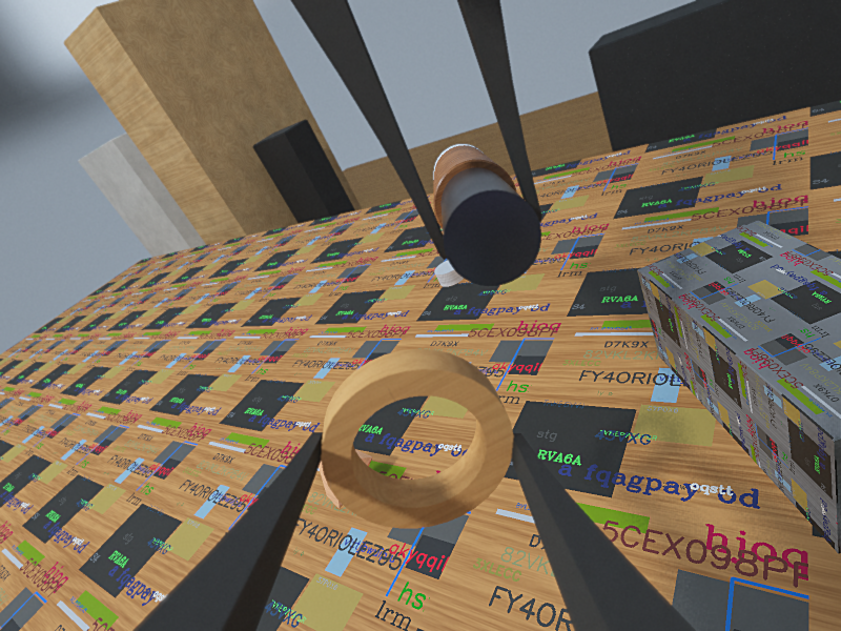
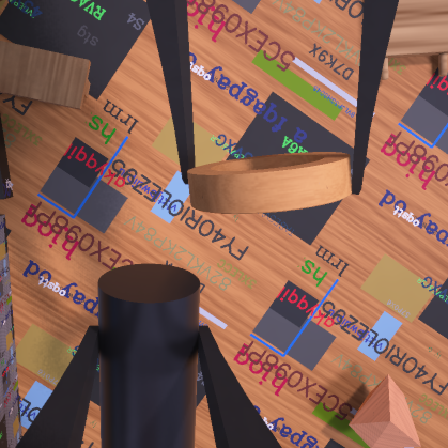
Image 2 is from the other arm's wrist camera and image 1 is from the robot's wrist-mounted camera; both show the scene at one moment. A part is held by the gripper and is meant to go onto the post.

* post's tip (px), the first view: (492, 239)
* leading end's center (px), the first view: (414, 428)
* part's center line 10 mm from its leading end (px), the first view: (419, 452)
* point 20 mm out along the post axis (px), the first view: (502, 260)
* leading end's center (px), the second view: (268, 197)
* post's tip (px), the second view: (149, 281)
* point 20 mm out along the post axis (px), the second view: (149, 201)
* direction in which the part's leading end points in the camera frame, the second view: [0.12, 0.98, 0.17]
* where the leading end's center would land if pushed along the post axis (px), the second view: (265, 236)
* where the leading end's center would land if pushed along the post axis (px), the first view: (416, 404)
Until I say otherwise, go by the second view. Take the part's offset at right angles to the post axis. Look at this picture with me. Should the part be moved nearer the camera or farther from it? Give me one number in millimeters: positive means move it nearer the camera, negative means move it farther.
+41.7 mm
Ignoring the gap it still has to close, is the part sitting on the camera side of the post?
No
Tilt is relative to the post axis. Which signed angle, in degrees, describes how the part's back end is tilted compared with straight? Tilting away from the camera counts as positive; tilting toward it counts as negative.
+4°
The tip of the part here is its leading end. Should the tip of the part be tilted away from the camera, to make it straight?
Yes
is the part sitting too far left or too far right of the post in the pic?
too far right
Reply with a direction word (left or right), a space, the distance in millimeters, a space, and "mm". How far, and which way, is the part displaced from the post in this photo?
right 31.2 mm
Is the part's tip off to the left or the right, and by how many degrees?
The right, 8°
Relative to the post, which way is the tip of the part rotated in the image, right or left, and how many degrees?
Right, 8 degrees
